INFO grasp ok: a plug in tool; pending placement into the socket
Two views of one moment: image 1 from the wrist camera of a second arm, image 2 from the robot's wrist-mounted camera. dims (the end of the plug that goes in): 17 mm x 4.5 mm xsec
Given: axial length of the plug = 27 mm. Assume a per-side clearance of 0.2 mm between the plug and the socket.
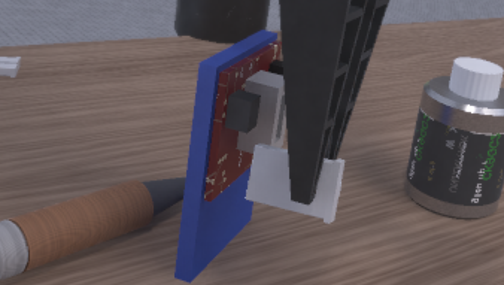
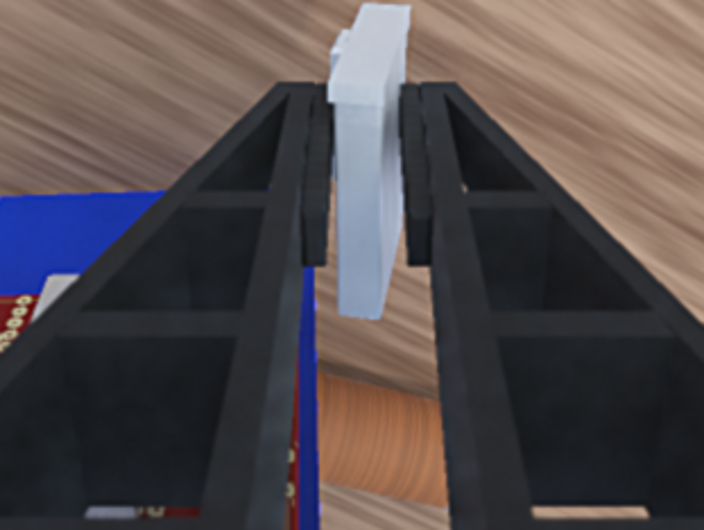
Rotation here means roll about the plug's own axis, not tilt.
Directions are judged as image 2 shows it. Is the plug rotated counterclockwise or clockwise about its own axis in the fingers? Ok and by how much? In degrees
9° clockwise
